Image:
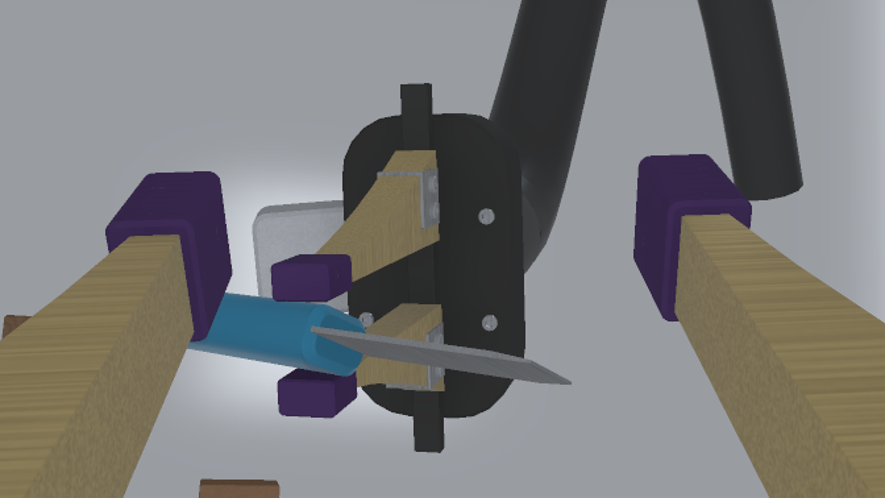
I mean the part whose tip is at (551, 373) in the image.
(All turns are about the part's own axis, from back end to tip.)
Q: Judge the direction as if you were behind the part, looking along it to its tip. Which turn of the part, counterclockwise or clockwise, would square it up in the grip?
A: clockwise
